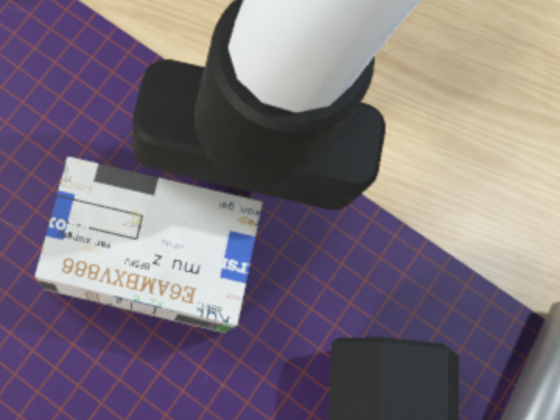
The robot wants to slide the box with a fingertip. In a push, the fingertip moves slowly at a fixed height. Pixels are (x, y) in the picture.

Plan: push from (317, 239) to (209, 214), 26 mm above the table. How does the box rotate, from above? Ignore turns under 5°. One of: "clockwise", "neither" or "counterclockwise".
counterclockwise
